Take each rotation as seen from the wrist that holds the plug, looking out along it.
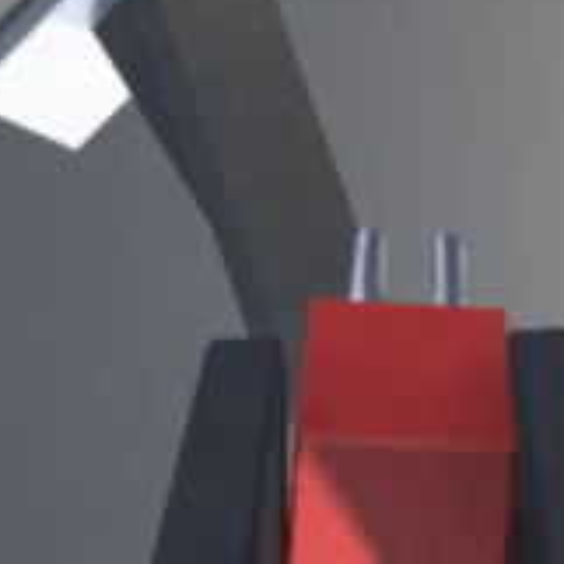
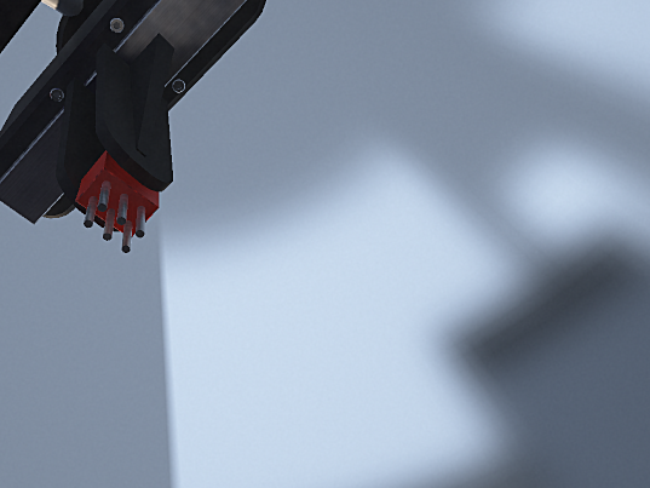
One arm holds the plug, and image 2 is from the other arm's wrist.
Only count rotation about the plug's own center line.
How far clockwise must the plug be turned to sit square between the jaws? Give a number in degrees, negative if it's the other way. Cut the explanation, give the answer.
-4.2

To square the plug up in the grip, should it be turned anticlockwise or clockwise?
Anticlockwise

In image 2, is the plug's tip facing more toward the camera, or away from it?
Toward
